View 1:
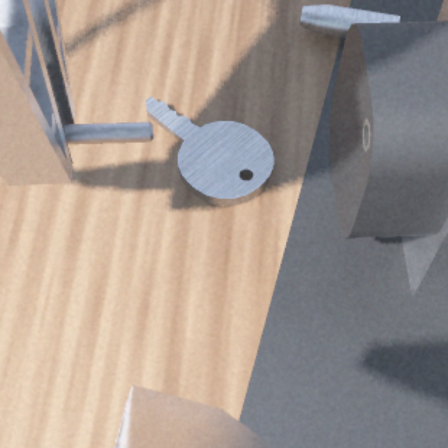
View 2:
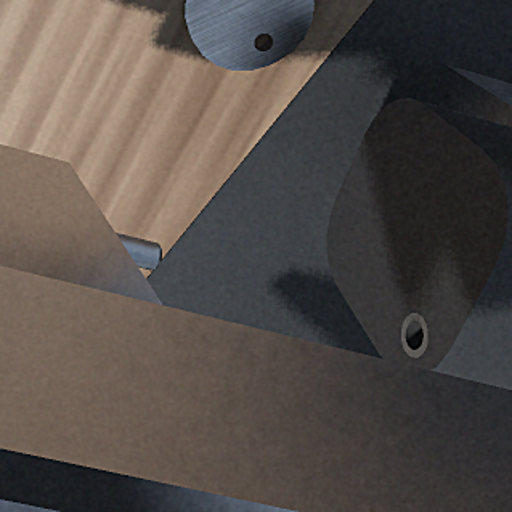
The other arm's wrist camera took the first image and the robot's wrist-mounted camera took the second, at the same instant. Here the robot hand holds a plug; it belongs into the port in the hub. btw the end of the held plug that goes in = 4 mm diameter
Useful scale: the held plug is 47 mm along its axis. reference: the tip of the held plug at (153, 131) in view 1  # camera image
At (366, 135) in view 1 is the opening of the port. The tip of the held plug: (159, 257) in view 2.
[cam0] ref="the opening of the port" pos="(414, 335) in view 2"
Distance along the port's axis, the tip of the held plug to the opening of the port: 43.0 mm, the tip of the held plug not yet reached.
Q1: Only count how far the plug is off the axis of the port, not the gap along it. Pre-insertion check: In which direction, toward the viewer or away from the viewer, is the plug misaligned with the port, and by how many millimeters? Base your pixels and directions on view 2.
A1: Toward the viewer, 1.3 mm
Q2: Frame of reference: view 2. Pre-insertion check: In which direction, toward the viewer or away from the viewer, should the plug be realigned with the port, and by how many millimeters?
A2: Away from the viewer, 1.3 mm
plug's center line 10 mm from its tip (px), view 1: (103, 133)
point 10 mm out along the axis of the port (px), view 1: (317, 136)
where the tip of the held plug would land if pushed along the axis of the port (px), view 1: (364, 125)
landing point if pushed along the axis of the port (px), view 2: (421, 321)
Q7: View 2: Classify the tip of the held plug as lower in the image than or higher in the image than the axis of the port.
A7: higher
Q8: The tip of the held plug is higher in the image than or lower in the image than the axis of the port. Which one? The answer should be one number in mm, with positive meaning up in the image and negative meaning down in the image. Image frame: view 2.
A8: 2.2
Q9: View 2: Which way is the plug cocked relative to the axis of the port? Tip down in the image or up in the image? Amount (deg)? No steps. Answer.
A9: 0.0 degrees
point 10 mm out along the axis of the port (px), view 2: (356, 321)
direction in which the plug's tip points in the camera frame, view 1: [1.00, -0.04, 0.03]
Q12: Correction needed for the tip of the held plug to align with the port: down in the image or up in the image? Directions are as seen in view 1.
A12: down
